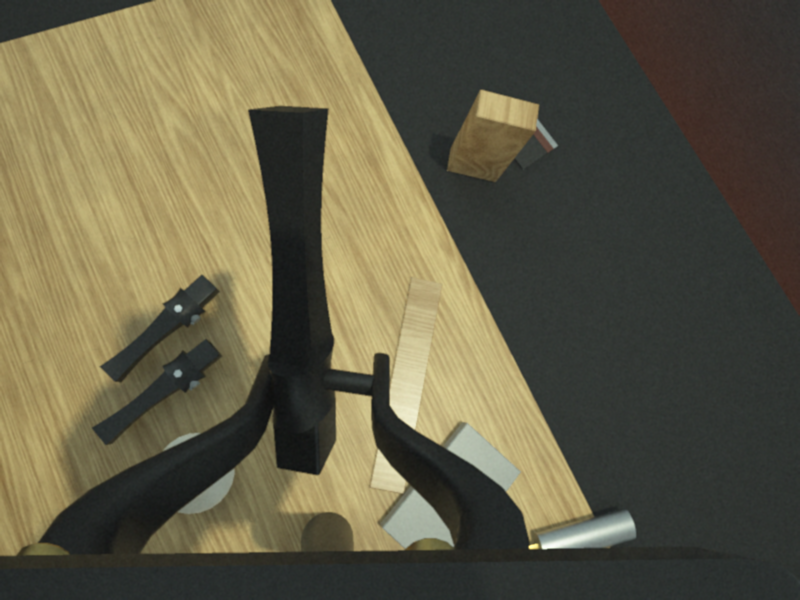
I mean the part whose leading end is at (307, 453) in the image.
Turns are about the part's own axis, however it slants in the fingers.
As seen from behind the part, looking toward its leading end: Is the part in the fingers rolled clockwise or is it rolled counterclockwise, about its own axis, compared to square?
Clockwise
